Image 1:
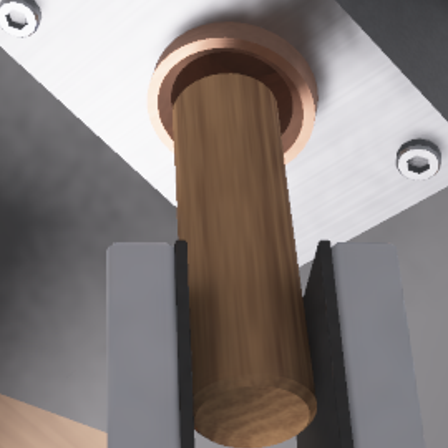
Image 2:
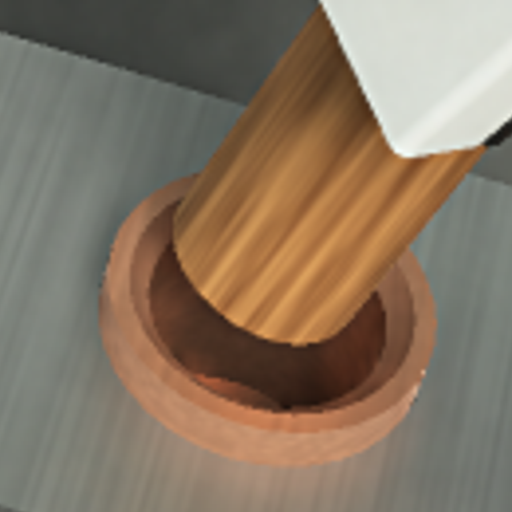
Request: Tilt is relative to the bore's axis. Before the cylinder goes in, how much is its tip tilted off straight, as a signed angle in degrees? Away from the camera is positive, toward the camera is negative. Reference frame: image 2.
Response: -5.1°
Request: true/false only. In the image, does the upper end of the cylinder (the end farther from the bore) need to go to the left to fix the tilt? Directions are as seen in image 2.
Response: true
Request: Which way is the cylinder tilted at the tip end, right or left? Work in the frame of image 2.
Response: Left
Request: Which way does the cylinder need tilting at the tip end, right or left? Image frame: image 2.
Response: Right
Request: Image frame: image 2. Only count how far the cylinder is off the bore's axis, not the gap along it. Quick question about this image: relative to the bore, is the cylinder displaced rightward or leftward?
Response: It's displaced leftward.
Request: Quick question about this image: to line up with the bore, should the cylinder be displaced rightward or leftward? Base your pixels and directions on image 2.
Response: It should be displaced rightward.
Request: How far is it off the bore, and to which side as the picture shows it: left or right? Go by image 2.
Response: 1.2 mm to the left
